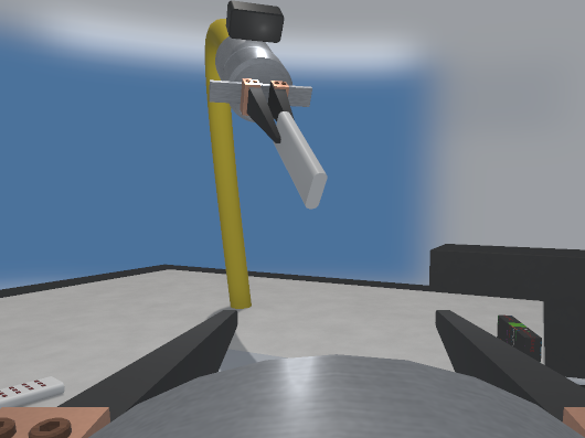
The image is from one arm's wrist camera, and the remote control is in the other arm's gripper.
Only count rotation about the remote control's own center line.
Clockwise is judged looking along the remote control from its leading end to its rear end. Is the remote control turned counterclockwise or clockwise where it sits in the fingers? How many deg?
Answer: 4.5° clockwise

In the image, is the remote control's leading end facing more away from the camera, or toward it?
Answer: Toward

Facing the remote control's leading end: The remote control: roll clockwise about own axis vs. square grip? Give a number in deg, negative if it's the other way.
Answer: 4.5

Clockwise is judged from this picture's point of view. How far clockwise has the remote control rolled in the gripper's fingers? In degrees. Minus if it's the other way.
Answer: 4.5

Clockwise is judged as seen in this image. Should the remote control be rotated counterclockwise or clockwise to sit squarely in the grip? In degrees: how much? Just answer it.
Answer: 4.5° counterclockwise
